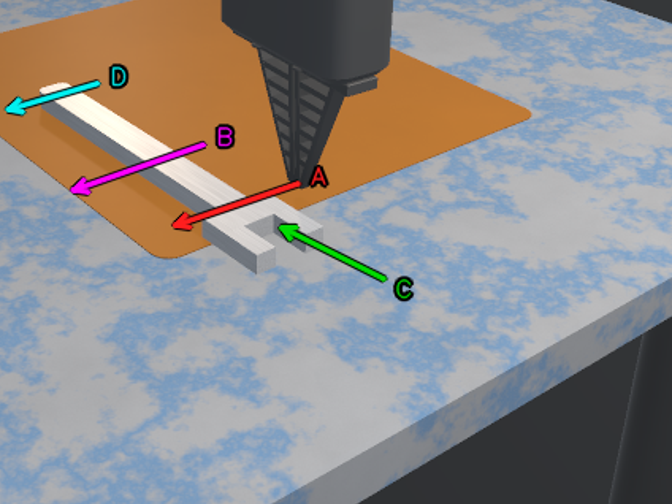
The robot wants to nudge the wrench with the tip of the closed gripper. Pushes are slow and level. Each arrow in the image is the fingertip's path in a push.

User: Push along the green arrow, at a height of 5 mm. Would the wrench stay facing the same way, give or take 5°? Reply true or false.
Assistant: true
